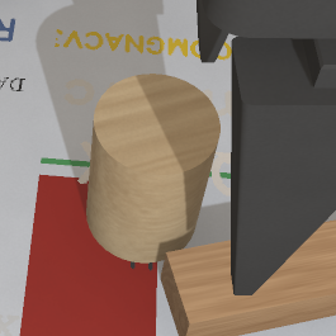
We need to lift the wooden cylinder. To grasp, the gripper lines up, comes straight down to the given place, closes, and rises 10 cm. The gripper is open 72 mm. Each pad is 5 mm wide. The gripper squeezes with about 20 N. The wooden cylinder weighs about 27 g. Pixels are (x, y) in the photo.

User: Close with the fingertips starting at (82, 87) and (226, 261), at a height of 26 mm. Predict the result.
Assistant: It's held firmly, and lifts cleanly.
